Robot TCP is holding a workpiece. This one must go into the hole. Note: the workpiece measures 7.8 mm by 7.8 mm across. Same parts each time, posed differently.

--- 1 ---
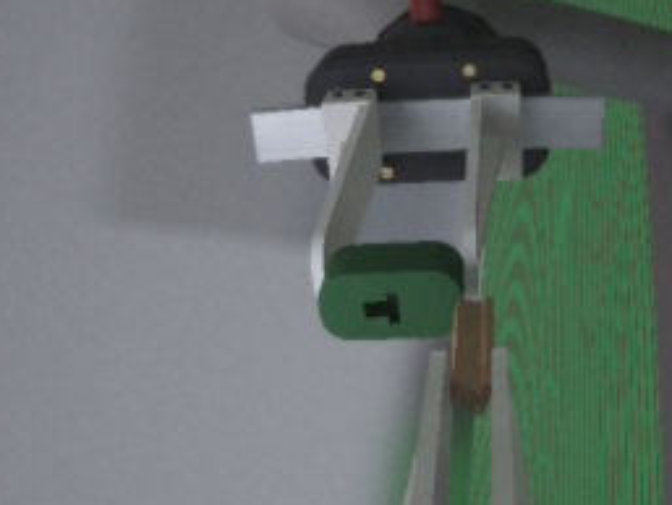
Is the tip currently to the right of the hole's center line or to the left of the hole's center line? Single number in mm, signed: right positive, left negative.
21.6
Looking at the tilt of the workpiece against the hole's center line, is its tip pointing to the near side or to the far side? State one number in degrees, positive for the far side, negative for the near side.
1
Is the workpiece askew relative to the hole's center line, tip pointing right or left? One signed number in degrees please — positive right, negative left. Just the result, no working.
0
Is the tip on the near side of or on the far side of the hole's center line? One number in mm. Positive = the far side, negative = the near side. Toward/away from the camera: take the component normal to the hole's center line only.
-5.1
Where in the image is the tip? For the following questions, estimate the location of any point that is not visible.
(472, 306)

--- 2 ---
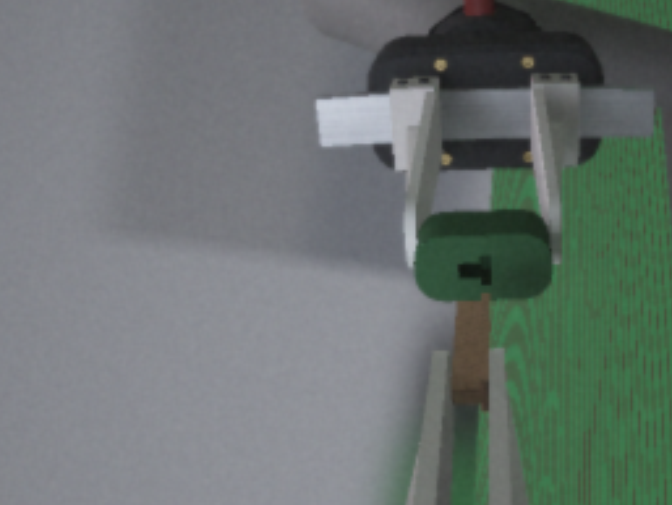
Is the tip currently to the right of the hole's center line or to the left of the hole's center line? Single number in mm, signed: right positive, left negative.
0.0
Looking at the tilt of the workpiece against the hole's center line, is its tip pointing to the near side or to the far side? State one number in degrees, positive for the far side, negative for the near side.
0
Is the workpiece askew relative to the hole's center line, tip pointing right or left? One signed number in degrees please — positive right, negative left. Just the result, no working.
0
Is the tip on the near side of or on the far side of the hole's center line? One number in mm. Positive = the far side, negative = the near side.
0.0
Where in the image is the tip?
(473, 306)

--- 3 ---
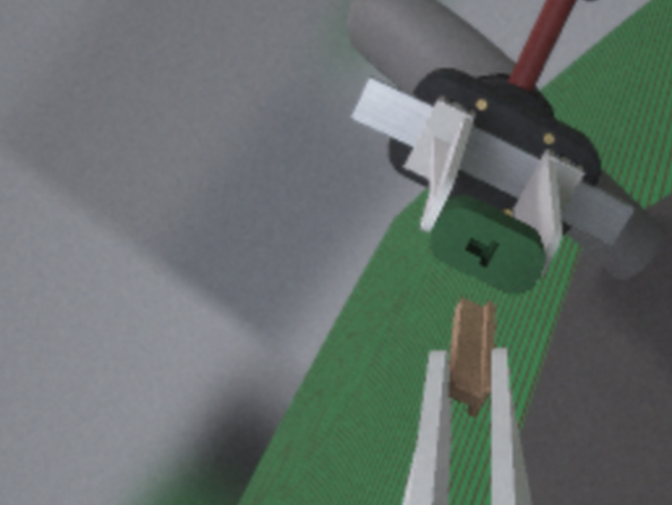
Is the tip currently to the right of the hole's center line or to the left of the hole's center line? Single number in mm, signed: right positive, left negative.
-0.4
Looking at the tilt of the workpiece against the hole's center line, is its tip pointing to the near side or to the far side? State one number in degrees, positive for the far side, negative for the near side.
-7
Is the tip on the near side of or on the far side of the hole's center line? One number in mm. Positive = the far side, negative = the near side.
-3.1
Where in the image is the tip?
(473, 309)

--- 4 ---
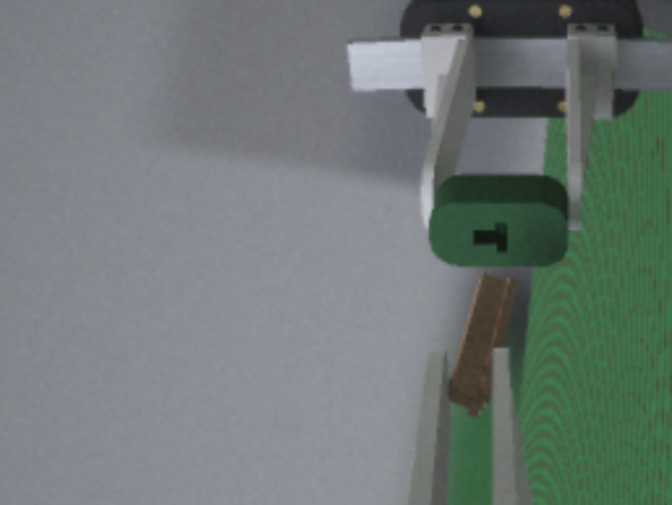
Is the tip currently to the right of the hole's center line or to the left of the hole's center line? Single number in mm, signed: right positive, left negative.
3.0
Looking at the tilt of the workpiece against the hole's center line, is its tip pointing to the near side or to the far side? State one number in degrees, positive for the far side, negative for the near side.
-9
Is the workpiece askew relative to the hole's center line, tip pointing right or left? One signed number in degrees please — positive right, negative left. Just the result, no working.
5
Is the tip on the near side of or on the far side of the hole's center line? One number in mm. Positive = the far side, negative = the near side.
-0.5
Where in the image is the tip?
(496, 282)
